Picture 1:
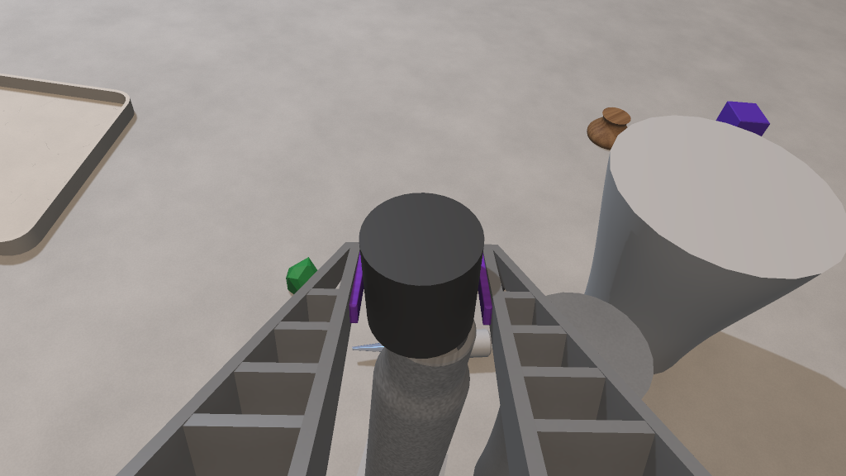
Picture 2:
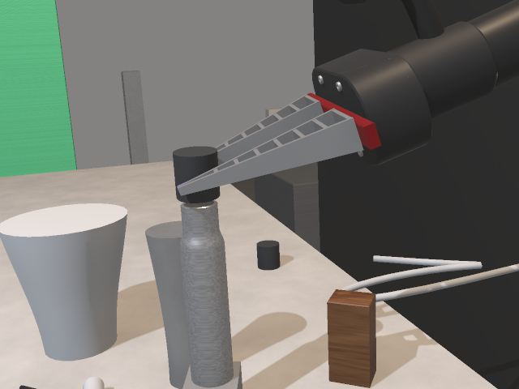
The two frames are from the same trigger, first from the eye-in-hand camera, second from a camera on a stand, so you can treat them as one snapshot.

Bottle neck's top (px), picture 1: [432, 325]
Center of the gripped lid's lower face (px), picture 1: [420, 312]
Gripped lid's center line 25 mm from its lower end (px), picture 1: [421, 239]
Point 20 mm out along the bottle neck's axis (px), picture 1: [443, 273]
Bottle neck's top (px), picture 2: [199, 203]
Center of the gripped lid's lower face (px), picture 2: [198, 196]
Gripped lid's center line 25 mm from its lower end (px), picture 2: [195, 153]
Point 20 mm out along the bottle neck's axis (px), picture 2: [196, 168]
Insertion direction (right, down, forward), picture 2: [0.05, 0.97, 0.22]
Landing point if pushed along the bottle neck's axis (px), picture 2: [199, 204]
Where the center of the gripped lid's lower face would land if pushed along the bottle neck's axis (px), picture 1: [418, 323]
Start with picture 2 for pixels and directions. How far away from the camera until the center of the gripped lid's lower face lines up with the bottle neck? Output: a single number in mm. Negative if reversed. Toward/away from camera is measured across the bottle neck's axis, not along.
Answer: +3.4
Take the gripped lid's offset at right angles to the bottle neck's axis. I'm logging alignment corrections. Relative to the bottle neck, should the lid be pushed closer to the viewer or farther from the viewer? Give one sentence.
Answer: It should be pushed farther from the viewer.
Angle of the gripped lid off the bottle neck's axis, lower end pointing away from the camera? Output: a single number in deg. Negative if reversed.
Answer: +5
